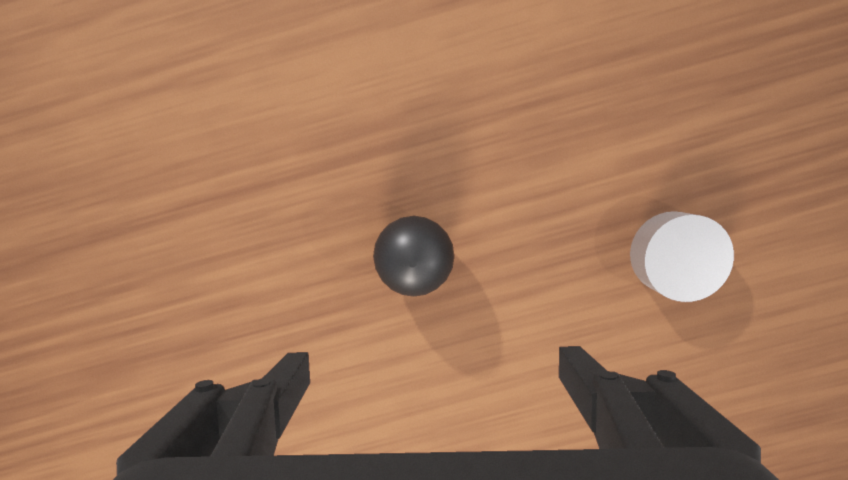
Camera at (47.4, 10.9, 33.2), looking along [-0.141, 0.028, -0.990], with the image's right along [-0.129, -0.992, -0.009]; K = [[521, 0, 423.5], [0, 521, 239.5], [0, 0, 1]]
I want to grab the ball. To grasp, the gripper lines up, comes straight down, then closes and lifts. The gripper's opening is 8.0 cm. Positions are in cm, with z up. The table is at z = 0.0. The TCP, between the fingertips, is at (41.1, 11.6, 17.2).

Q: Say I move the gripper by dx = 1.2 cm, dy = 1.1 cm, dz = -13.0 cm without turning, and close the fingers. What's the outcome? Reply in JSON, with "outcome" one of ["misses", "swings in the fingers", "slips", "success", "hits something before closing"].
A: {"outcome": "slips"}

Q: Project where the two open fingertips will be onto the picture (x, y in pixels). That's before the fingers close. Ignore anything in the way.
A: (338, 262) and (480, 258)
